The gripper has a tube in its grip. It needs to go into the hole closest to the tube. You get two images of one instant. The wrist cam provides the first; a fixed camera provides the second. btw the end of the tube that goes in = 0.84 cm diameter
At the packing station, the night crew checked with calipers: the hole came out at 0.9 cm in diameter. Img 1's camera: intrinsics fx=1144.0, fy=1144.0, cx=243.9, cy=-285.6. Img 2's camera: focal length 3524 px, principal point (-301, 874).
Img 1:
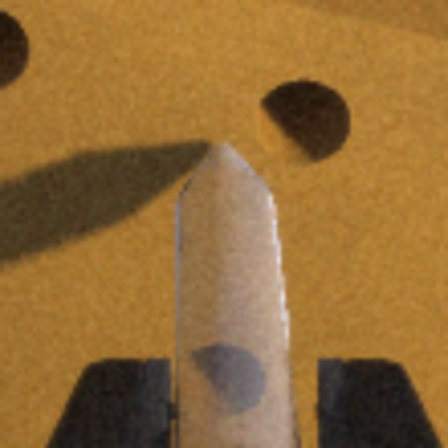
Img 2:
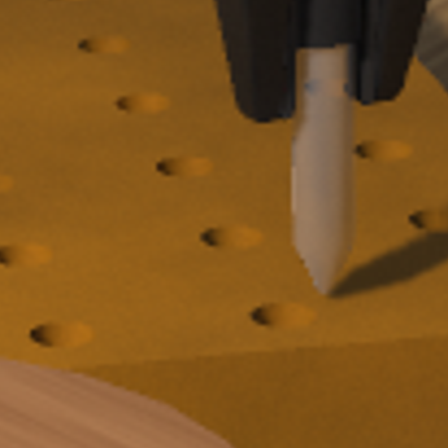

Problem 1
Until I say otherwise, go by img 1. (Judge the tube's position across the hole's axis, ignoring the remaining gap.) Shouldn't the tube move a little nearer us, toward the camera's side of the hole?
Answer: Yes
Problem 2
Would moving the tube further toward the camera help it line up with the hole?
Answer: Yes
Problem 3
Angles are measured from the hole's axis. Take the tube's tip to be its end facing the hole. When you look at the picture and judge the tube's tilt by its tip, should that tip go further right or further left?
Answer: The tip should go further right.
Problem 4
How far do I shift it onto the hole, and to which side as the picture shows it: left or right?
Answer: 7.5 mm to the right
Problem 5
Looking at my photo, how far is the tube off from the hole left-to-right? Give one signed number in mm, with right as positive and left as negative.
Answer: -7.5 mm
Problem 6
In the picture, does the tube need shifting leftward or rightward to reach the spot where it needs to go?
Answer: It needs shifting rightward.
